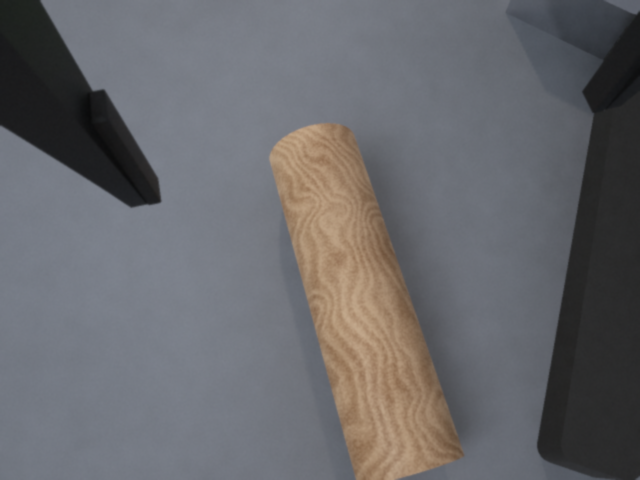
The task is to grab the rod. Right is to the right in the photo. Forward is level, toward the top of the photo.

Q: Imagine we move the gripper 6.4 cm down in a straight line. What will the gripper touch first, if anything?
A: Nothing
